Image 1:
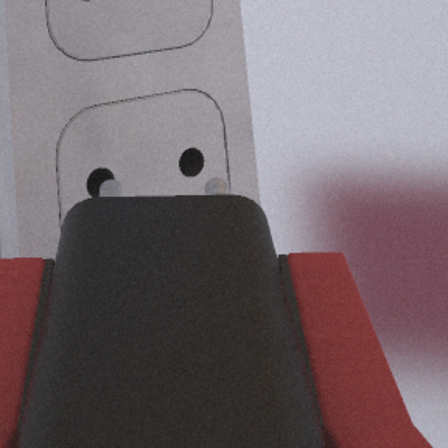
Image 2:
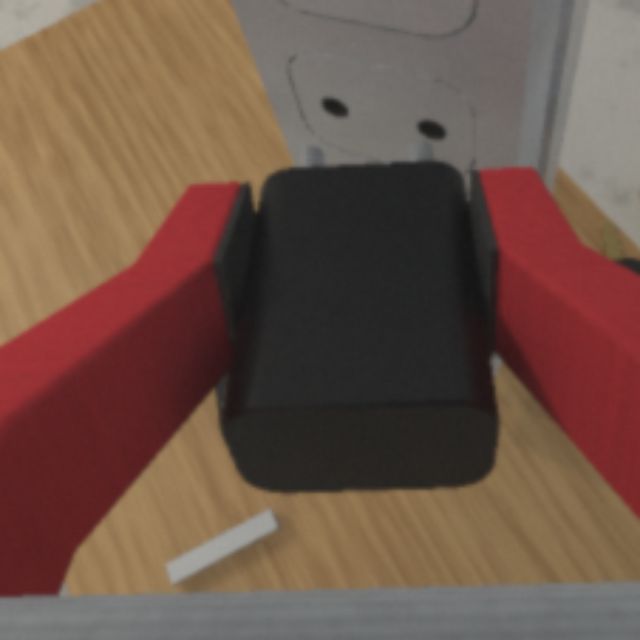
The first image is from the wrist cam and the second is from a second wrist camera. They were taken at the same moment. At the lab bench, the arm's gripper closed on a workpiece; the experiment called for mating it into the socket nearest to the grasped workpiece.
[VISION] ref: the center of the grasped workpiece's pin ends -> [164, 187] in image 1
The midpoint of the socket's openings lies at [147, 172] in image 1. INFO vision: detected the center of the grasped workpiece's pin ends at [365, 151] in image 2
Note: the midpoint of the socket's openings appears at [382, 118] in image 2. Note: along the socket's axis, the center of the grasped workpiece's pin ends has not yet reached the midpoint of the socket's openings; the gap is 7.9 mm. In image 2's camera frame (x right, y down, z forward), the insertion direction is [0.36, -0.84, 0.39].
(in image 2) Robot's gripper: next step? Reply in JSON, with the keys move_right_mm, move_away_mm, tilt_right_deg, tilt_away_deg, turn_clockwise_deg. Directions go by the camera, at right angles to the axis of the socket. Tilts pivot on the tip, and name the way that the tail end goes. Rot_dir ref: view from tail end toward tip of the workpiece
{"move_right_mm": 0.2, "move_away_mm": 0.5, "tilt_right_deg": -15, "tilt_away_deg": 25, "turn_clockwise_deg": 0}
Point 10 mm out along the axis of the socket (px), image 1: [168, 188]
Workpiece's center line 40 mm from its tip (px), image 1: [169, 402]
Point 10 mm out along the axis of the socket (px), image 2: [361, 162]
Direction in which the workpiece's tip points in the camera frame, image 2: [0.00, -0.72, 0.70]
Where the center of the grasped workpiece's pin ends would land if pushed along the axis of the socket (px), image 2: [381, 116]
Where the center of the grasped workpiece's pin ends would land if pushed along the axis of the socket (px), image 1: [148, 175]
